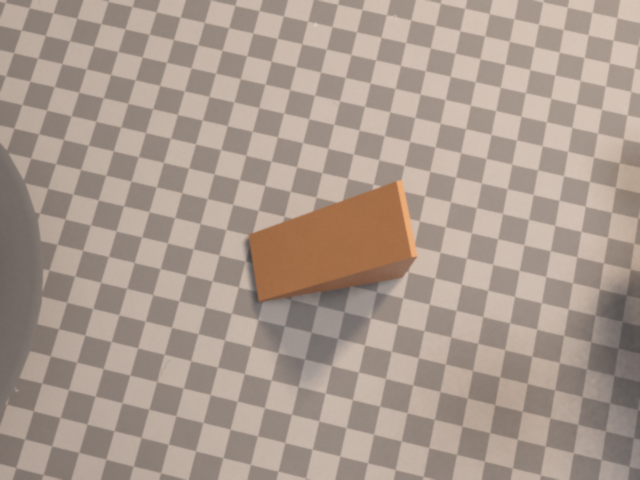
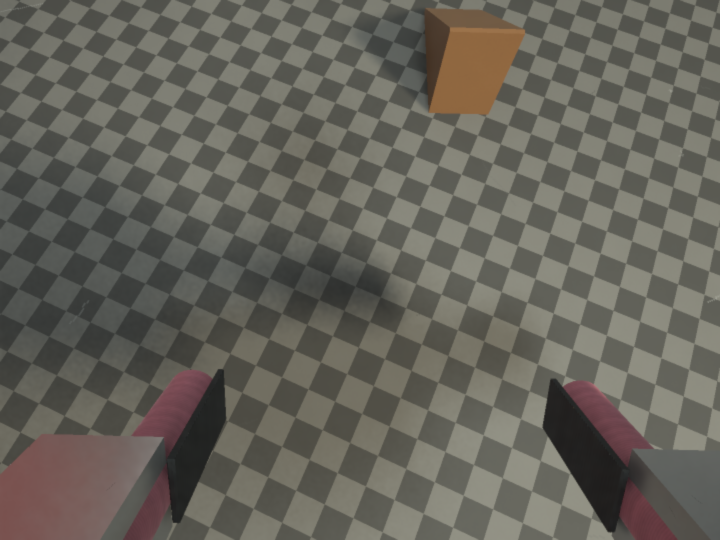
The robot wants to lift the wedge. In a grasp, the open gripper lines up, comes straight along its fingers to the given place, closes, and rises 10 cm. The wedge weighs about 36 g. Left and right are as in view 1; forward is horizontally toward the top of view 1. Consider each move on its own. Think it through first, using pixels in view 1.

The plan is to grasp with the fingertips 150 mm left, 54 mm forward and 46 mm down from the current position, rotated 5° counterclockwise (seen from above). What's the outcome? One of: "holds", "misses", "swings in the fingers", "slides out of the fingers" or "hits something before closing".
Open fingertips: [329, 56] and [378, 243]
Their height above the table: 10 mm
Way in: a finger hits the wedge at [405, 225].
Answer: hits something before closing

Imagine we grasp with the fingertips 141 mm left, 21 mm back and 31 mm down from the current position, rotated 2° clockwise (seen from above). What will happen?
Open fingertips: [368, 222] and [397, 446]
Their height above the table: 26 mm
Way in: a finger hits the wedge at [406, 204].
Answer: A finger hits the wedge on the way in.
